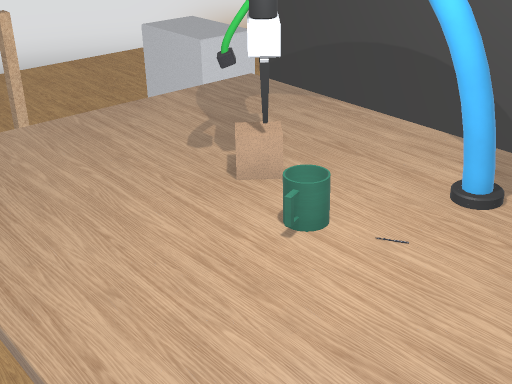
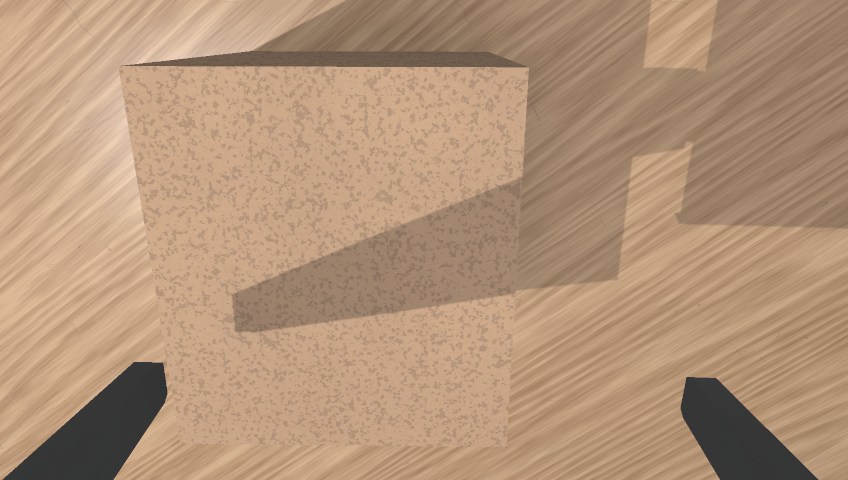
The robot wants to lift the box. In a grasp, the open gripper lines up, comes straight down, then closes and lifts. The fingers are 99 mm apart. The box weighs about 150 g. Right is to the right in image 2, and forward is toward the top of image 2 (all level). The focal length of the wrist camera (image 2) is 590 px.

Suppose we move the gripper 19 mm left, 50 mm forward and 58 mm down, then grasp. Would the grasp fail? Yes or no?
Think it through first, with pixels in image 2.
Open fingertips: (158, 84) and (545, 93)
Their height above the table: 51 mm
Way in: clear.
The fingers overlap it by 36 mm from their tips.
Width at the pads: 79 mm
Once gripped, the pads press on it head-on.
Weight: about 150 g
Center of mass: (358, 217), 37 mm horizontally from the middle of where it's gripped
The pads can hold that.
Answer: No

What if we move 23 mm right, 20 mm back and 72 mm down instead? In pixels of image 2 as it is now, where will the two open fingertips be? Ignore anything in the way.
(343, 306) and (656, 314)
